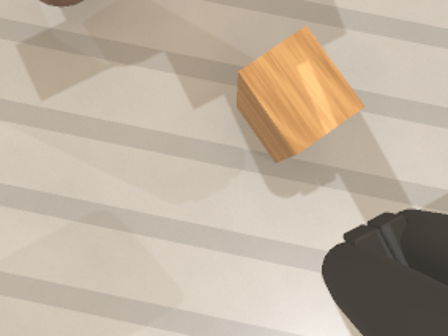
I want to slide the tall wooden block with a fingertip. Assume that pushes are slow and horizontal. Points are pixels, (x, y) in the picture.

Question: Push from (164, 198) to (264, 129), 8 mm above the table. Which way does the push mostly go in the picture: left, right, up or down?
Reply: right

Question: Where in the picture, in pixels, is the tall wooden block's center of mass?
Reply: (288, 106)

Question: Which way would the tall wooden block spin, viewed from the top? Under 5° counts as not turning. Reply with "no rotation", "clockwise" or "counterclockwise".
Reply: no rotation
